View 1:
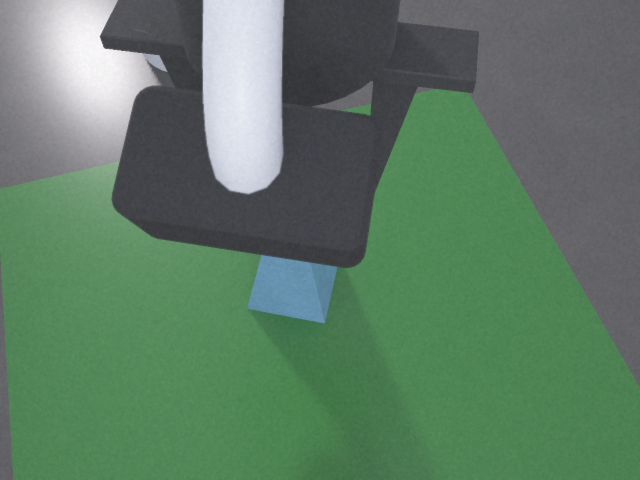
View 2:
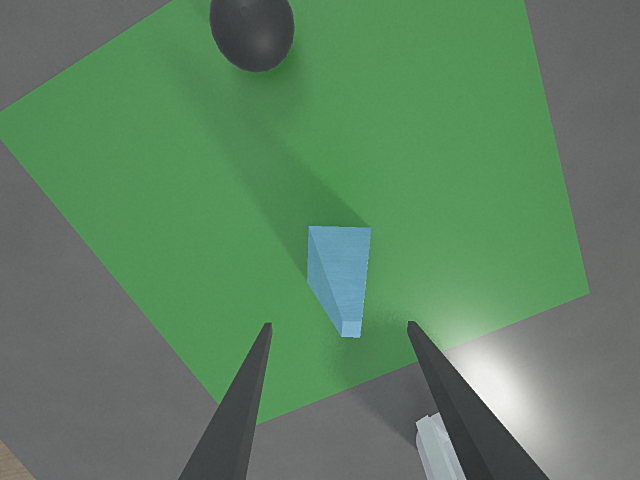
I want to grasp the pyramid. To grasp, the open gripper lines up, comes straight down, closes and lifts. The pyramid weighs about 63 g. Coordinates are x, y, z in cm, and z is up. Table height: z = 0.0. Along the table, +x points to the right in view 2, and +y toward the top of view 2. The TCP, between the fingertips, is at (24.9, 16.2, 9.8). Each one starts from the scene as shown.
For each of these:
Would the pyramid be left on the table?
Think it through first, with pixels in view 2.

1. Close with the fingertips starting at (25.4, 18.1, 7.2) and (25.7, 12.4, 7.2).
Open fingertips: (346, 260) and (349, 356)
Their height above the table: 7.2 cm
Way in: clear.
The fingers overlap it by 1.5 cm from their tips.
Width at the pads: 1.4 cm
Once gripped, the pads press on it about 15° from head-on.
Weight: about 63 g
Center of mass: (341, 271), 0.0 cm horizontally from the middle of where it's gripped
The pads can hold that.
Answer: No.

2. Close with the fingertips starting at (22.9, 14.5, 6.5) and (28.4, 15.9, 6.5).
Open fingertips: (297, 316) and (401, 293)
Their height above the table: 6.5 cm
Way in: clear.
The fingers overlap it by 2.3 cm from their tips.
Width at the pads: 1.9 cm
Once gripped, the pads press on it about 20° from head-on.
Weight: about 63 g
Center of mass: (341, 271), 0.1 cm horizontally from the middle of where it's gripped
The pads can hold that.
Answer: No.

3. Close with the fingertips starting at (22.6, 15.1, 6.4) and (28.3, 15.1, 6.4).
Open fingertips: (291, 306) and (397, 305)
Their height above the table: 6.4 cm
Way in: clear.
The fingers overlap it by 2.3 cm from their tips.
Width at the pads: 1.7 cm
Once gripped, the pads press on it about 10° from head-on.
Weight: about 63 g
Center of mass: (341, 271), 0.2 cm horizontally from the middle of where it's gripped
The pads can hold that.
Answer: No.

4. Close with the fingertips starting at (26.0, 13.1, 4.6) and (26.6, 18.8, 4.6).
Open fingertips: (350, 317) and (363, 229)
Their height above the table: 4.6 cm
Way in: clear.
The fingers overlap it by 4.1 cm from their tips.
Width at the pads: 2.5 cm
Once gripped, the pads press on it about 10° from head-on.
Weight: about 63 g
Center of mass: (341, 271), 0.7 cm horizontally from the middle of where it's gripped
The pads can hold that.
Answer: No.

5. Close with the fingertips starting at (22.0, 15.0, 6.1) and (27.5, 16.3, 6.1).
Open fingertips: (281, 305) and (383, 281)
Their height above the table: 6.1 cm
Way in: clear.
The fingers overlap it by 2.7 cm from their tips.
Width at the pads: 2.0 cm
Once gripped, the pads press on it about 15° from head-on.
Weight: about 63 g
Center of mass: (341, 271), 0.6 cm horizontally from the middle of where it's gripped
The pads can hold that.
Answer: No.

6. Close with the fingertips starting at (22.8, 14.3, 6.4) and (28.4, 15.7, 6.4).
Open fingertips: (296, 318) and (399, 295)
Their height above the table: 6.4 cm
Way in: clear.
The fingers overlap it by 2.4 cm from their tips.
Width at the pads: 1.9 cm
Once gripped, the pads press on it about 20° from head-on.
Weight: about 63 g
Center of mass: (341, 271), 0.4 cm horizontally from the middle of where it's gripped
The pads can hold that.
Answer: No.
